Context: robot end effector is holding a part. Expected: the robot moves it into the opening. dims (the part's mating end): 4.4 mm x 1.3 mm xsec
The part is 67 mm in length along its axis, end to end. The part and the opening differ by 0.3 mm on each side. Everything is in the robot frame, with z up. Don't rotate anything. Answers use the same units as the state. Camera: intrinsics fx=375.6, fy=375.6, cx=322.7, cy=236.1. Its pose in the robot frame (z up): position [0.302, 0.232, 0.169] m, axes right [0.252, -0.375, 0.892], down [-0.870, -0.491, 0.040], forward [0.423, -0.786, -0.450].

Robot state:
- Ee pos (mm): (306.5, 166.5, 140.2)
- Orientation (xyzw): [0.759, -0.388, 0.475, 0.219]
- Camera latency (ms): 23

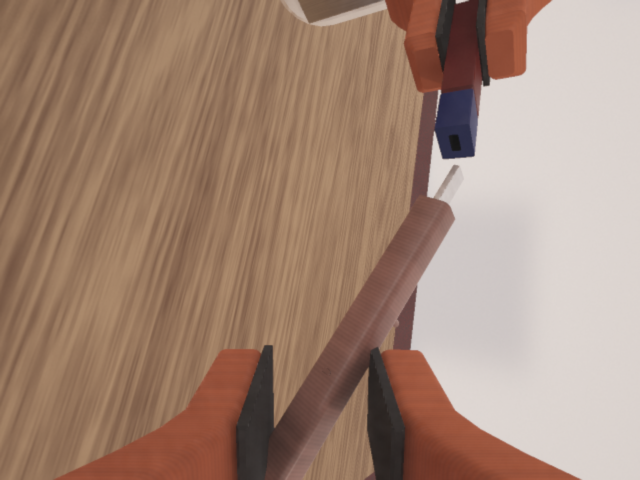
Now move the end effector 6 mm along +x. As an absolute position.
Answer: (312.5, 166.5, 140.2)
